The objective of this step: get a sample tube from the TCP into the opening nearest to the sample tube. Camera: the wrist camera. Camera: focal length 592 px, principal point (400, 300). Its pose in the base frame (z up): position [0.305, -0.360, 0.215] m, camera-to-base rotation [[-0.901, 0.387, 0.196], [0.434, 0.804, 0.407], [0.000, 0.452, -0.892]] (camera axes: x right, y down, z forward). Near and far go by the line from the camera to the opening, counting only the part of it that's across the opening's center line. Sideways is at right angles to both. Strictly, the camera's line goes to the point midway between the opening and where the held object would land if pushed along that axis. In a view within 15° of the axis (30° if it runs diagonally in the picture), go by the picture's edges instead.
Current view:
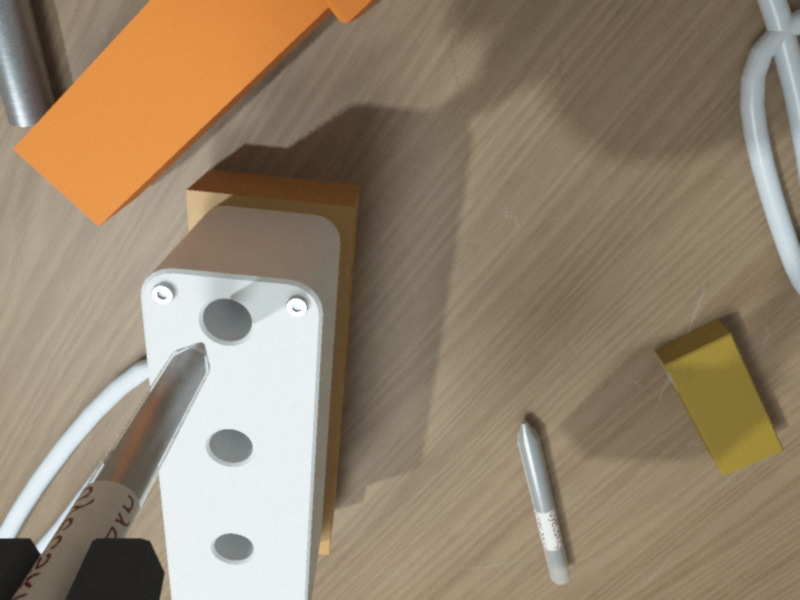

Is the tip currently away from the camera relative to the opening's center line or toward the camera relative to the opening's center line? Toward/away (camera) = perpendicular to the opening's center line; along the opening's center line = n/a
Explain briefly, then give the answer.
Tip at (200, 346), opening at (226, 322)
Gap along the axis ≈ 7.3 mm
Pushed straight in, it lands at (210, 328)
Its miss has a component of 13.4 px away from the camera
Scale that way ≈ 3.82 px/mm
Offset = 13.4 / 3.82 = 3.5 mm
Final answer: away
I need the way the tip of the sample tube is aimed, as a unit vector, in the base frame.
[0.00, 0.00, -1.00]
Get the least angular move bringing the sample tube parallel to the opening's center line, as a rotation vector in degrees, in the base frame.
[0, 0, 0]
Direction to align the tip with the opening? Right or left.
right
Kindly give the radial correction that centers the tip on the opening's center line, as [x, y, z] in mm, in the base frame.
[-4.2, 0.1, 0.0]
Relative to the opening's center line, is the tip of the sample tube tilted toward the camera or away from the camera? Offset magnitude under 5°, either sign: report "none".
none
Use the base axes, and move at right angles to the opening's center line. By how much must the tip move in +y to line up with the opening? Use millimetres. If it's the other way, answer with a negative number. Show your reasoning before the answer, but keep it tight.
Move right ≈ 2.3 mm, along [-0.53, 0.85, 0.00]
Move away from the camera ≈ -3.5 mm, along [0.85, 0.53, 0.00]
y: 2.3 × 0.85 + -3.5 × 0.53 = 0.1 mm
Final answer: 0.1
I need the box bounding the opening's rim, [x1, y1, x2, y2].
[201, 300, 251, 343]
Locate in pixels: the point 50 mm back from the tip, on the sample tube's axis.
(90, 537)
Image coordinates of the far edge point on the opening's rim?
(216, 340)
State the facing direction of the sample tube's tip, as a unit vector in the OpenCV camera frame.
[0.00, -0.45, 0.89]
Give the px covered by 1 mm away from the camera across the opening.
3.8
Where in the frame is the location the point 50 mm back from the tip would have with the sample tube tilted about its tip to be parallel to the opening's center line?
(90, 537)
